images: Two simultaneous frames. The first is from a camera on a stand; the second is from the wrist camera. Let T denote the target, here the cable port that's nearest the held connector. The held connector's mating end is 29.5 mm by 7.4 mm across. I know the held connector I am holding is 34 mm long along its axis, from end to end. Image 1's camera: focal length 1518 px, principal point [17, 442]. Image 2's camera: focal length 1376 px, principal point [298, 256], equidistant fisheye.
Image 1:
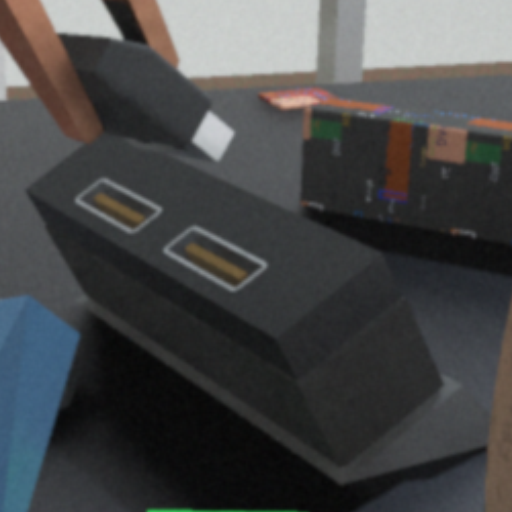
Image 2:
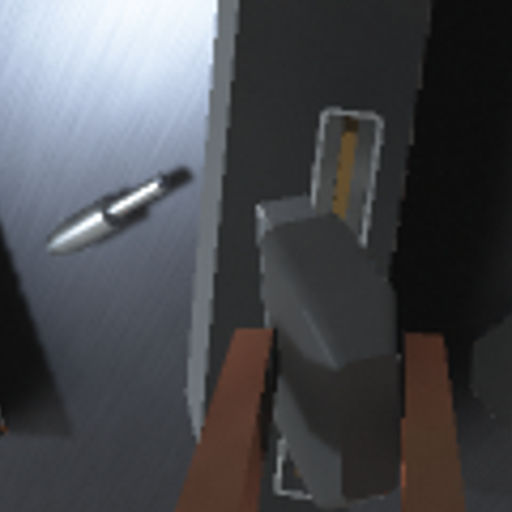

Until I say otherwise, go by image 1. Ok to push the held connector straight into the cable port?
Not yet. Swing the held connector's back end 19° to the right and 9° away from the viewer, pivoting on its leading end. Twist it 9° clockwise, as seen from its back end. Shift the held connector 6 mm to the left and 2 mm toward the viewer. Then push it straight in.

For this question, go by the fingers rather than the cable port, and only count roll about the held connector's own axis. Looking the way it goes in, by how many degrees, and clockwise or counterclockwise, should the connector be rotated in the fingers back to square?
It should be rotated 3° clockwise back to square.

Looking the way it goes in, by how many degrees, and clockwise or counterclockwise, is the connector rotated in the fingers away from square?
It's rotated 3° counterclockwise away from square.
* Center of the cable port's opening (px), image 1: [213, 257]
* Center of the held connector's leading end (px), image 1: [183, 140]
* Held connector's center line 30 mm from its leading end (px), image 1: [87, 63]
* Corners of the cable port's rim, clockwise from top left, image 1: [166, 249], [193, 228], [264, 266], [235, 288]
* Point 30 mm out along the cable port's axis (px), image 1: [156, 150]
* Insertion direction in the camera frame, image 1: [0.47, 0.69, 0.55]
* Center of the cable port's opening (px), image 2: [340, 201]
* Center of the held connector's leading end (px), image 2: [287, 289]
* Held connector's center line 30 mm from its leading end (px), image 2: [357, 410]
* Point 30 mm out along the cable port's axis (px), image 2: [331, 300]
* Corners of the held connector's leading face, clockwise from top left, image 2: [255, 203], [307, 193], [316, 367], [269, 378]
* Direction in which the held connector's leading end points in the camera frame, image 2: [-0.30, -0.48, 0.82]
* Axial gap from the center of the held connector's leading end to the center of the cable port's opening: 28 mm
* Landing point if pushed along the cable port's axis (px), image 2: [300, 198]
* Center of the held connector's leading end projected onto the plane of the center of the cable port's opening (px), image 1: [234, 239]

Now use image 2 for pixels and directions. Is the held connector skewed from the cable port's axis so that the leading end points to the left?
Yes

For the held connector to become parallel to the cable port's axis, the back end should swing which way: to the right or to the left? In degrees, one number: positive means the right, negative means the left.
-21
